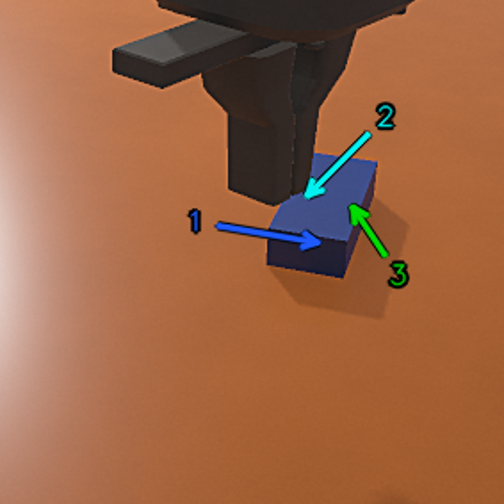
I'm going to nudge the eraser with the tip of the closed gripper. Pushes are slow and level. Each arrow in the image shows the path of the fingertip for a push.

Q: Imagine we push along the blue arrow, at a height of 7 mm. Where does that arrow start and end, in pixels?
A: From [218, 225] to [317, 242]

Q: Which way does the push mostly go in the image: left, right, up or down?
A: right

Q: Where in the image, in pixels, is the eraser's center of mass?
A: [324, 210]

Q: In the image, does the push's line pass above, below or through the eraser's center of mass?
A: Below it

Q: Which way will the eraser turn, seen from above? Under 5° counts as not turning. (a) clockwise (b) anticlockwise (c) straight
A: b
